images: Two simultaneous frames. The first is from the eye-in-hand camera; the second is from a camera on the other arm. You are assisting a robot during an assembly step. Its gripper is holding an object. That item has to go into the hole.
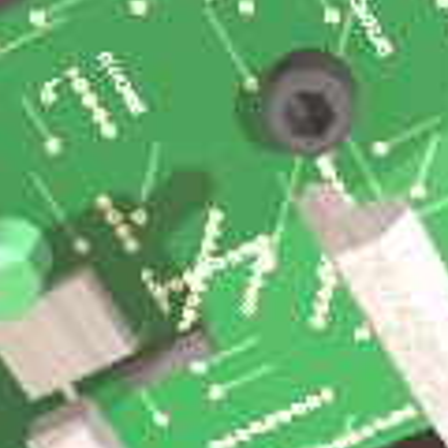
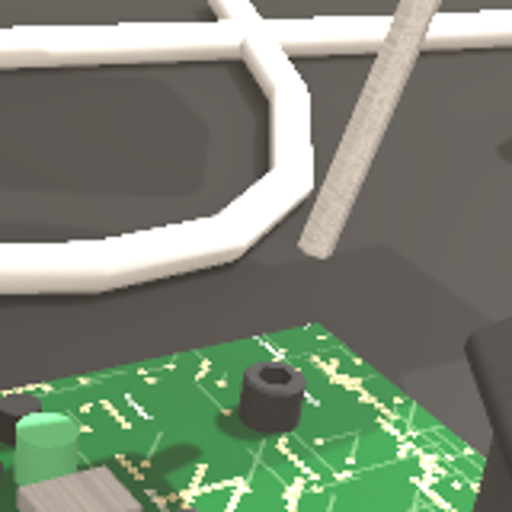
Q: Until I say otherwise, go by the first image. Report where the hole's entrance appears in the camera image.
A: (308, 114)
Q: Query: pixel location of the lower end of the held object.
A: (319, 203)
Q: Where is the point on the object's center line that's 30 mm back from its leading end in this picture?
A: (410, 342)
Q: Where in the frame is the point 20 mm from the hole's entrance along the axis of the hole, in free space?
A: (292, 205)
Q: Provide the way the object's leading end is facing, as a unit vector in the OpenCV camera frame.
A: [-0.30, -0.44, 0.85]
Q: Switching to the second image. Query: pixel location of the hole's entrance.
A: (275, 375)
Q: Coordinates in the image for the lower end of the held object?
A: (313, 252)
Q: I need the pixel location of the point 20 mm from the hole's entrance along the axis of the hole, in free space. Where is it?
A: (300, 220)
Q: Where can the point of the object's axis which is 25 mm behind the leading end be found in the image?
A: (406, 34)
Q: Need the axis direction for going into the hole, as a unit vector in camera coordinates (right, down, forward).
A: [-0.09, 0.77, 0.63]
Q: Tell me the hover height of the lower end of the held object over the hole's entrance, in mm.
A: 17 mm
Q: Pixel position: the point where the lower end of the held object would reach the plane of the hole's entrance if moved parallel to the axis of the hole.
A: (291, 381)
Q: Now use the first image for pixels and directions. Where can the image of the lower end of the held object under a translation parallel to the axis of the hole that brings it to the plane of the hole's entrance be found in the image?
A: (330, 127)
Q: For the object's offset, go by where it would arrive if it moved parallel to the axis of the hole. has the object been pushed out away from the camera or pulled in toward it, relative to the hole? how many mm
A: pushed out away from the camera, 1 mm
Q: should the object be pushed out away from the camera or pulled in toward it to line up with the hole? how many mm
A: pulled in toward the camera, 1 mm
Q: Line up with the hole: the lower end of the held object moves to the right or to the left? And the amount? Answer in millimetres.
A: left, 2 mm
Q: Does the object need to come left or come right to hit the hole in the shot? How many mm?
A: Left, 2 mm
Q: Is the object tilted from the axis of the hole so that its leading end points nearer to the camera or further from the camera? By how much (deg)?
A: further, 6.9°
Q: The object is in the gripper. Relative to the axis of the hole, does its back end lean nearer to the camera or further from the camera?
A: nearer
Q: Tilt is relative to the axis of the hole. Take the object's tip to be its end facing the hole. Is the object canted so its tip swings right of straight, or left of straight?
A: Left
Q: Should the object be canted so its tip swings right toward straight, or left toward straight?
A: Right
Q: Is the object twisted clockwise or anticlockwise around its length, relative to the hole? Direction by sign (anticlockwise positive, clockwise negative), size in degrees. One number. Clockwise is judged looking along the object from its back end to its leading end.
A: 0.0
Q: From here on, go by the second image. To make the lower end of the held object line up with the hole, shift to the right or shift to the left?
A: left
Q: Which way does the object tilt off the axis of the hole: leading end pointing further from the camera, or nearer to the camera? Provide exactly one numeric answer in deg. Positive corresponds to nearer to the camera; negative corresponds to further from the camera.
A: 7.1
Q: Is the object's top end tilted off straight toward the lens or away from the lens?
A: Away from the lens, 7.1 degrees.
